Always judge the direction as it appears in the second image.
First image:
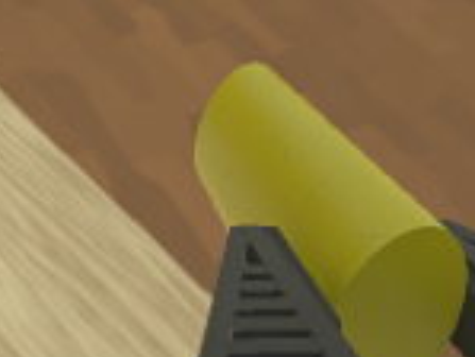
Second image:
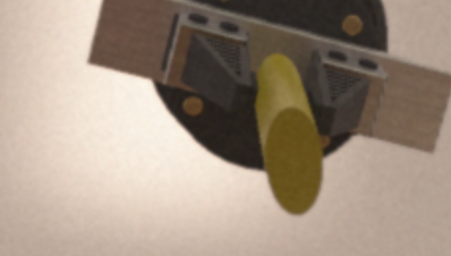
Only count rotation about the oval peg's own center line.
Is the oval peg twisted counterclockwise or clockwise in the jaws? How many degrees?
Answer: counterclockwise, 19°

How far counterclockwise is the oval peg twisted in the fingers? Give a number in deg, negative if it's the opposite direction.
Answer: 19

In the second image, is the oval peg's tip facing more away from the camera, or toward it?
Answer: toward
